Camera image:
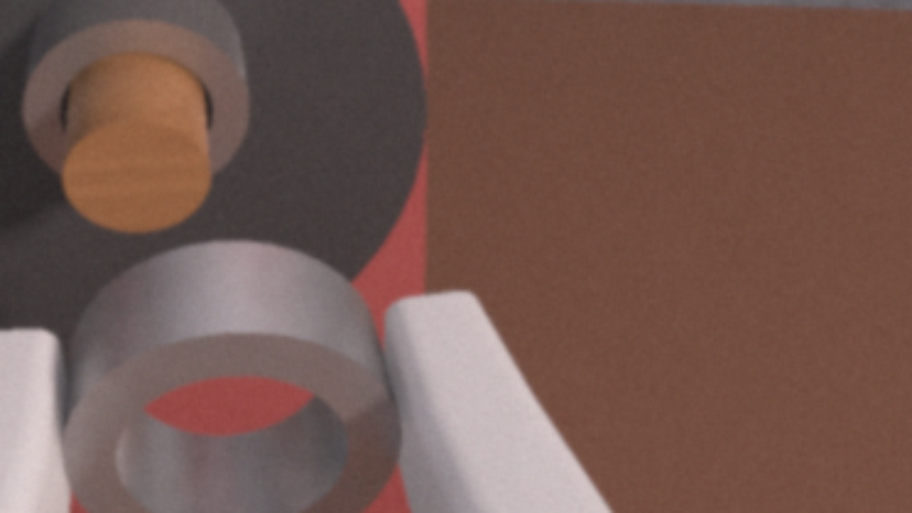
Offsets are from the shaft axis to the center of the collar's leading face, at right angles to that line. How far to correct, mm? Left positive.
9.6 mm

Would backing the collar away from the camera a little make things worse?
No

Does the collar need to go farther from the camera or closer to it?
Farther from the camera, by 5.6 mm.

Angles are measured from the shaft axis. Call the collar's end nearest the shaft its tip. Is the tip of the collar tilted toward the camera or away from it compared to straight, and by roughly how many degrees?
Away from the camera, 9°

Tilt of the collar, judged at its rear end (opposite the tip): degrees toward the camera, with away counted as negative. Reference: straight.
9°
